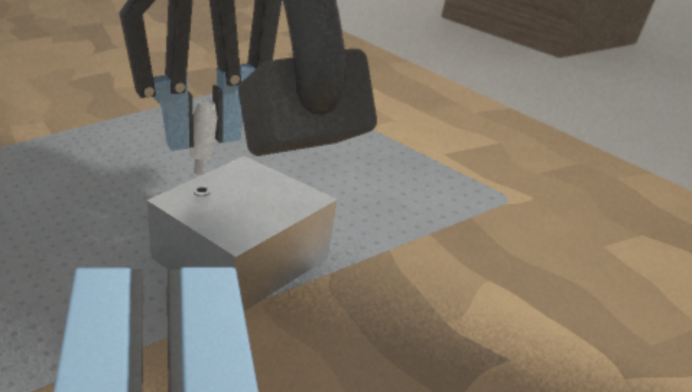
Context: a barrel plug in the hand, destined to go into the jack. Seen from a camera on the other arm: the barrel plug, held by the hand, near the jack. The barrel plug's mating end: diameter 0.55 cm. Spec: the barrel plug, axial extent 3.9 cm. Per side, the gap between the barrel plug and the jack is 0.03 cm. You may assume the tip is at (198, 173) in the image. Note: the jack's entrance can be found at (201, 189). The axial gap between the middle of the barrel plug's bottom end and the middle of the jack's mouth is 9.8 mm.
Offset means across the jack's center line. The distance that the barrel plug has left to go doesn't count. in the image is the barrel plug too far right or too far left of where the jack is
too far left
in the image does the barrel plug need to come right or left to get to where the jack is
right
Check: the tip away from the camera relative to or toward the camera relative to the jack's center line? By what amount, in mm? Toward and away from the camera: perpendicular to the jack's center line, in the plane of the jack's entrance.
1 mm away
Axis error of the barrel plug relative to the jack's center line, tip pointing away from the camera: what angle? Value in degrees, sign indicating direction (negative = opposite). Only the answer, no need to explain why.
-3
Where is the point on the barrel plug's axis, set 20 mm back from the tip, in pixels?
(202, 138)
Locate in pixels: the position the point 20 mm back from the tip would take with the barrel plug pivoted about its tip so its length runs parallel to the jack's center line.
(198, 139)
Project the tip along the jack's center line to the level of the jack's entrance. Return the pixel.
(198, 189)
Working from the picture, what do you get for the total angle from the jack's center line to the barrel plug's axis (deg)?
7
